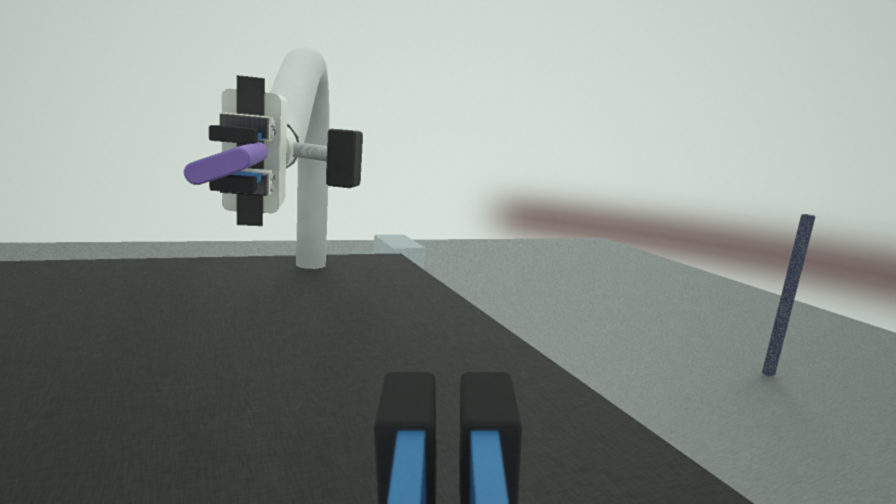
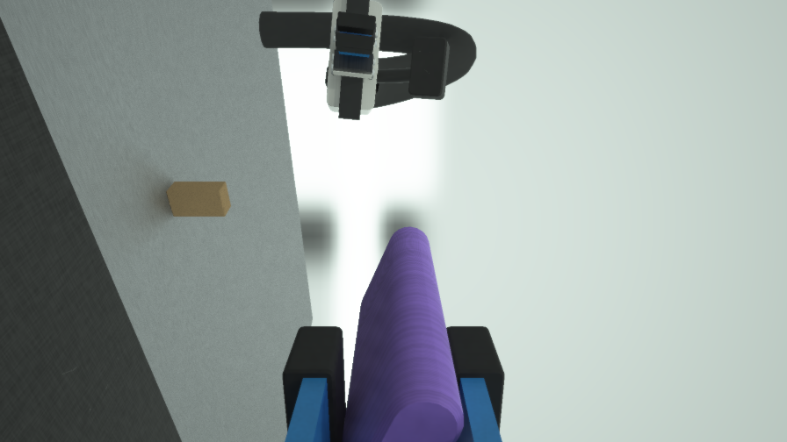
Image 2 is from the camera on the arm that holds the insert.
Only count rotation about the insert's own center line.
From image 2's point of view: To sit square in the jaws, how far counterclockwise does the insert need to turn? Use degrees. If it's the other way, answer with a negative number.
+24
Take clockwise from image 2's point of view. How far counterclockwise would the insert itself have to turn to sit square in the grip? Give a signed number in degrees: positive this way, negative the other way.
+24
